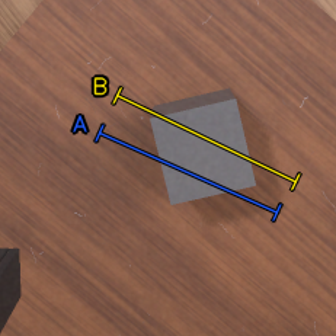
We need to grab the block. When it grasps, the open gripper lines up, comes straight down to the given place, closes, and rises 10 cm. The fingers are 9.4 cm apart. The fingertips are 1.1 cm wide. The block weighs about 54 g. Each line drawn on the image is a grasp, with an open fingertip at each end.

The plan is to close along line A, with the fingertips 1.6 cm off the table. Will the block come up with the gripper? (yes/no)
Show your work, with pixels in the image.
Open fingertips: (99, 133) and (276, 212)
Way in: clear.
The fingers overlap it by 2.3 cm from their tips.
They meet a corner or a slope.
That's too steep for friction to hold.
Answer: no
